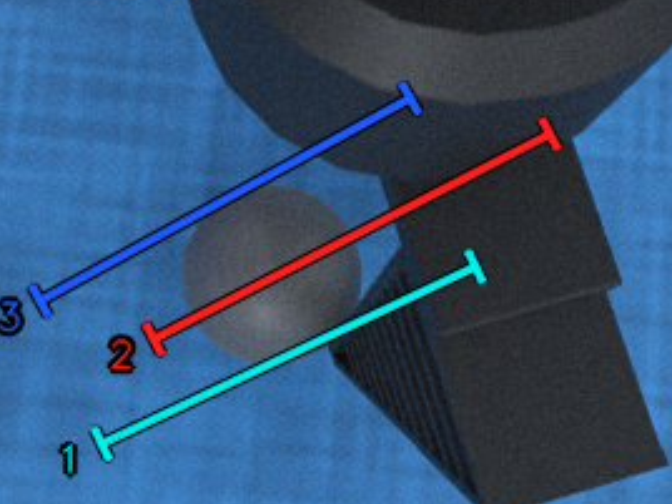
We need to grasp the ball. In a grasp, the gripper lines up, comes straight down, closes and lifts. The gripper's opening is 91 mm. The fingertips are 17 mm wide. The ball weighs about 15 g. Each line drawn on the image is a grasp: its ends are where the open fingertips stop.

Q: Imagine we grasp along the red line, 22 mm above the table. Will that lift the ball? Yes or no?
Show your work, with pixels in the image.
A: Open fingertips: (153, 339) and (549, 134)
Way in: clear.
The fingers overlap it by 14 mm from their tips.
Width at the pads: 34 mm
Once gripped, the pads press on it about 10° from head-on.
Weight: about 15 g
Center of mass: (271, 275), 1 mm horizontally from the middle of where it's gripped
The pads can hold that.
Answer: Yes
